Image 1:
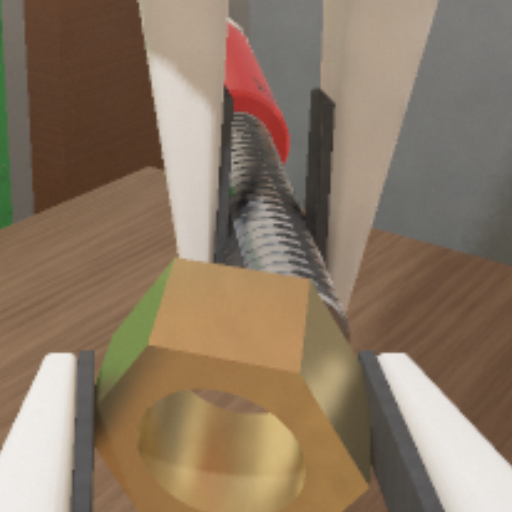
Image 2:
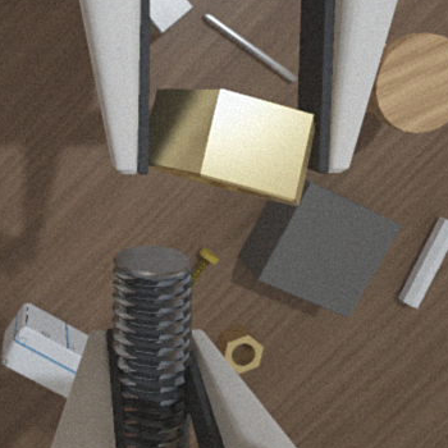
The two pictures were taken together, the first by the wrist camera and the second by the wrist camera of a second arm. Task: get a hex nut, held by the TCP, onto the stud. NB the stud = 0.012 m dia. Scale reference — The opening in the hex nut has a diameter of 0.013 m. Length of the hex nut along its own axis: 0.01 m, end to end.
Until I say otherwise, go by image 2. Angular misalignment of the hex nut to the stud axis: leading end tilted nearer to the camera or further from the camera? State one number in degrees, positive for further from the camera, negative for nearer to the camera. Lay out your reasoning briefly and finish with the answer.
If it were straight, the hex nut would be seen about 78° from end-on
It's seen about 92° from end-on
Its back end leans 92 - 78 = 14° further from the camera, so its leading end points nearer to the camera
Final answer: -14
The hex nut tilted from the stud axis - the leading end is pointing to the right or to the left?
left
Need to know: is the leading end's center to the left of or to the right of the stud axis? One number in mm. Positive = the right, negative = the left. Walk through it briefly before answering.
Leading end at (219, 185), stud at (152, 258)
Gap along the axis ≈ 12.5 mm
Pushed straight on, it lands at (217, 277)
Its miss has a component of 64.8 px to the right
Scale that way ≈ 7.25 px/mm
Offset = 64.8 / 7.25 = 8.9 mm
Final answer: 8.9
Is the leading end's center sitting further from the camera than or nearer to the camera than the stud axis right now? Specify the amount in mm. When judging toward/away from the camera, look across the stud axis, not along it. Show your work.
Image 2: leading end at (219, 185), stud at (152, 258)
Image 1: leading end at (238, 355), stud at (293, 341)
Let g be the gap along the axis, d the offset away from image 2's camera, and s the offset to the right in image 2
s ≈ 8.9 mm
In image 2 it looks 9.7 mm out along the axis: 0.94 g + 0.35 d - 0.02 s = 9.7
In image 1 it looks -4.9 mm across the axis (right is positive): -0.52 d - 0.85 s = -4.9
Solving: g = 12.4 mm, d = -5.1 mm
Final answer: nearer, 5.1 mm
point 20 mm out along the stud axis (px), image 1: (341, 495)
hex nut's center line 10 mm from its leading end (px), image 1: (219, 453)
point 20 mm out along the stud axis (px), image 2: (153, 123)
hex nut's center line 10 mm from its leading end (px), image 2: (236, 112)
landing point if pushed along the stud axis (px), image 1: (221, 276)
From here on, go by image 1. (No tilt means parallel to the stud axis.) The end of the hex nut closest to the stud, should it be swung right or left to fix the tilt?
It should be swung left.
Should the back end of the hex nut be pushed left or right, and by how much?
Right, 17°
